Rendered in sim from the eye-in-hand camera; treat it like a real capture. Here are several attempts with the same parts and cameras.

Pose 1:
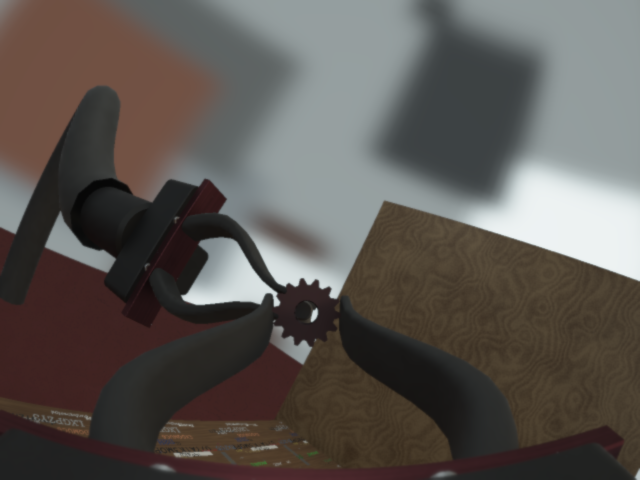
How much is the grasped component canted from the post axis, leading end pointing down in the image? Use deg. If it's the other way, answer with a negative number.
-8

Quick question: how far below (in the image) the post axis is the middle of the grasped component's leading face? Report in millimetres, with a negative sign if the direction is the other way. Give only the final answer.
1.3

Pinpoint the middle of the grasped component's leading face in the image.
[306, 312]

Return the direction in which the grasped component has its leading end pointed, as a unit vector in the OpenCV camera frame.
[-0.04, 0.19, 0.98]

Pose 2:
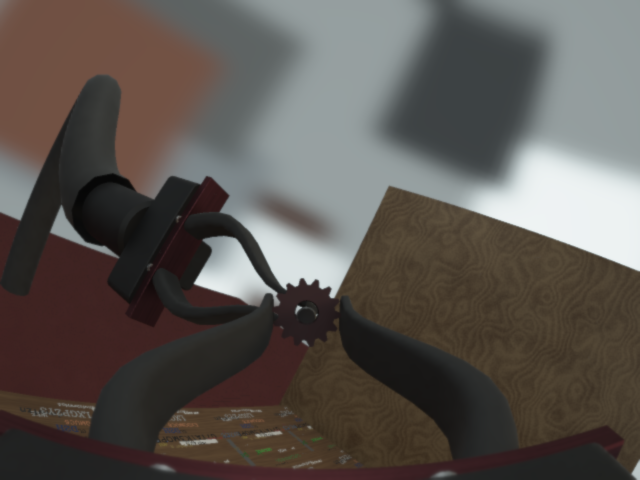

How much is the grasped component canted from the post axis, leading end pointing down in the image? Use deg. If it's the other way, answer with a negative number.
-5

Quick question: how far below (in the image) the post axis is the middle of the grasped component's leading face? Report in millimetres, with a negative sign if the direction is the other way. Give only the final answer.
-1.8

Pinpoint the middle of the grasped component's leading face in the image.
[306, 312]

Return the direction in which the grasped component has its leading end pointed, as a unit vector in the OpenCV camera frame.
[-0.04, 0.19, 0.98]

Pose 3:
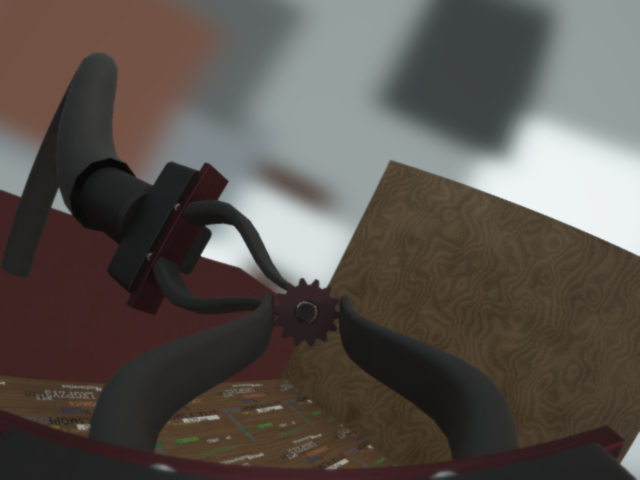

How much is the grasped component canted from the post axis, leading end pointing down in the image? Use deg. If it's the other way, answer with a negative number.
0

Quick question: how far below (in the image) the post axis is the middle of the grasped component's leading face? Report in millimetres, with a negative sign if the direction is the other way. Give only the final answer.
0.0

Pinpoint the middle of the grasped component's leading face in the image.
[306, 312]

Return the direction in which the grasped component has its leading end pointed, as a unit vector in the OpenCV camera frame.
[-0.04, 0.19, 0.98]

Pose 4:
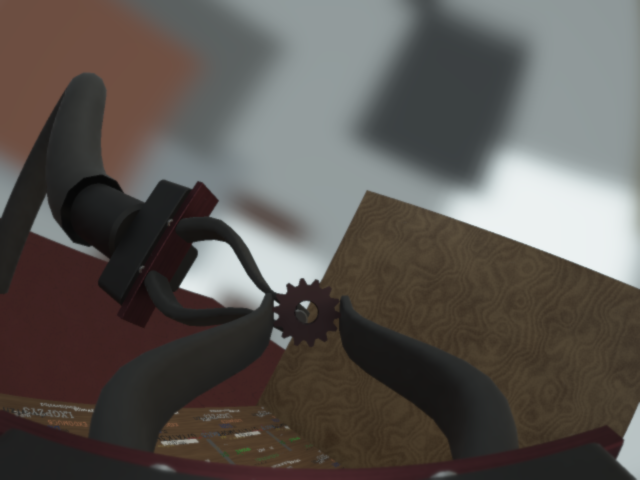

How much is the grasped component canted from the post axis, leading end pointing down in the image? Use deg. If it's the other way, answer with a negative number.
-5

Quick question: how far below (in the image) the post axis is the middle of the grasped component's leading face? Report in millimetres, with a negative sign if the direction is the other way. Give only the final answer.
-2.2

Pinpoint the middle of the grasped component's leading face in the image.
[306, 312]

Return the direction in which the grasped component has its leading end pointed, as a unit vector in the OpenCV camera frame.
[-0.04, 0.19, 0.98]

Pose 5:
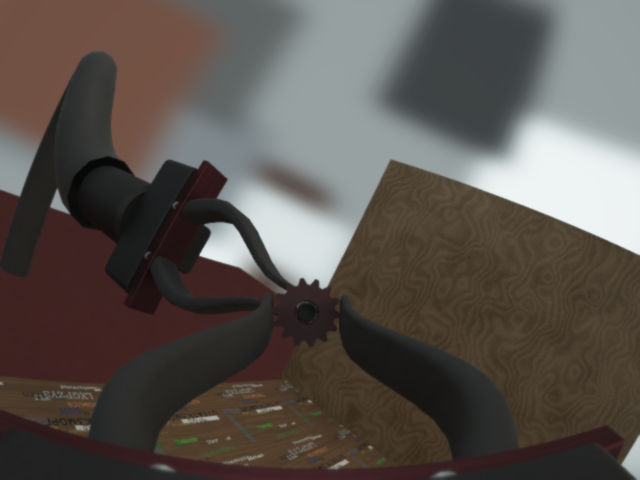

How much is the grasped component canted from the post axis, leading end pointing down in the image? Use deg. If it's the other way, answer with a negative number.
0

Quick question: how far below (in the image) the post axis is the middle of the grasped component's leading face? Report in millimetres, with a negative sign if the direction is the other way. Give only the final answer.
0.1

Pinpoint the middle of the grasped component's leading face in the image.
[306, 312]

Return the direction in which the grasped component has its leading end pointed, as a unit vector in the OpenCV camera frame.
[-0.04, 0.19, 0.98]

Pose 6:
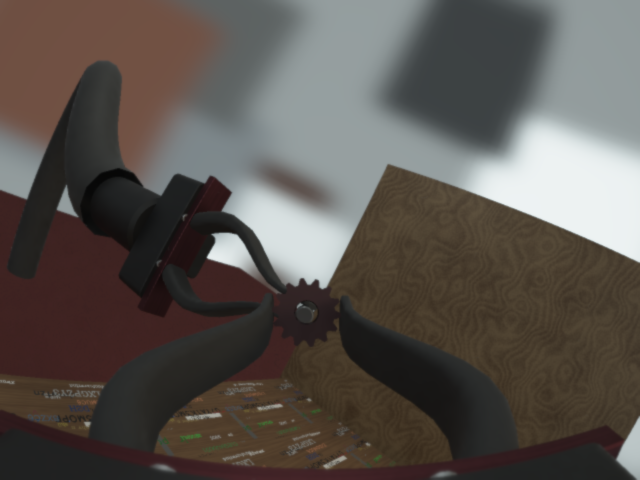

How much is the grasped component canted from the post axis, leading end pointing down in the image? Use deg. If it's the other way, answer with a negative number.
0

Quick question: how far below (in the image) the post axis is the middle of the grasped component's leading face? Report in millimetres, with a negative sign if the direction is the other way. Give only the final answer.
-1.8

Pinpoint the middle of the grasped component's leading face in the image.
[306, 312]

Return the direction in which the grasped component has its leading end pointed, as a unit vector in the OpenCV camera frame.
[-0.04, 0.19, 0.98]

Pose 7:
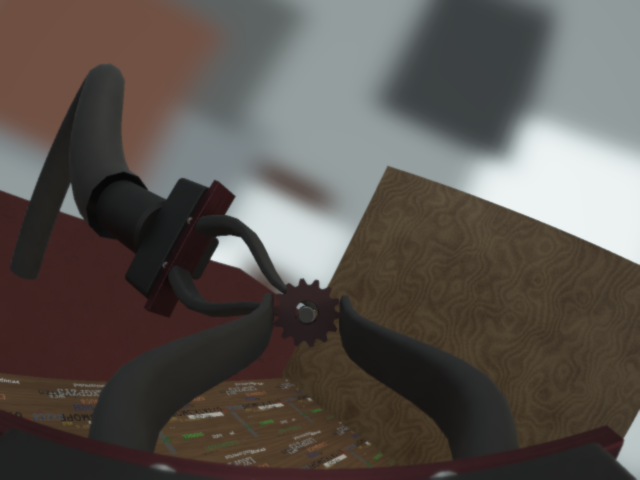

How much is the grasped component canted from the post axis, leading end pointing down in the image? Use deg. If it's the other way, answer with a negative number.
-1

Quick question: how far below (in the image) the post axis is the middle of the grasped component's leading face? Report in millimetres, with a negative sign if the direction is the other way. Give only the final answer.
-1.9

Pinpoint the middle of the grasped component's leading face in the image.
[306, 311]

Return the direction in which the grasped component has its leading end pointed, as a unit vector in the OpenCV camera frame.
[-0.04, 0.18, 0.98]

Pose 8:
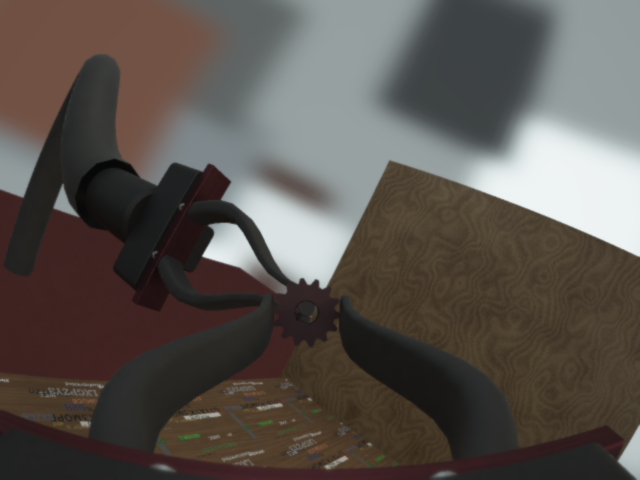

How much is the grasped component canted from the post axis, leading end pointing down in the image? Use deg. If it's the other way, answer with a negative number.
0

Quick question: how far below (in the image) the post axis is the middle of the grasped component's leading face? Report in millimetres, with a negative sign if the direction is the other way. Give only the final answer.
2.2

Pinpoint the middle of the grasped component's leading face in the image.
[306, 312]

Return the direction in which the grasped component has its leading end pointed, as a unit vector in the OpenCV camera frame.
[-0.04, 0.19, 0.98]
